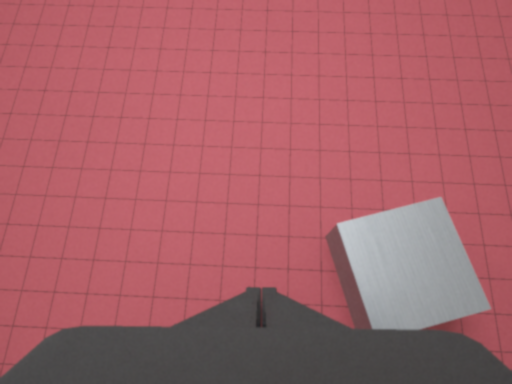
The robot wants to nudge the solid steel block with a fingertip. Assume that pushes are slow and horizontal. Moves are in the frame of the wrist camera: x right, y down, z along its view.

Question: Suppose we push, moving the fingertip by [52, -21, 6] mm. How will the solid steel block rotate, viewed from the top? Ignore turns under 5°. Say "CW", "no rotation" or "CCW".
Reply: CW

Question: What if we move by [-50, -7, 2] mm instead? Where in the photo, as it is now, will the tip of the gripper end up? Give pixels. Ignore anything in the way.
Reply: [138, 286]
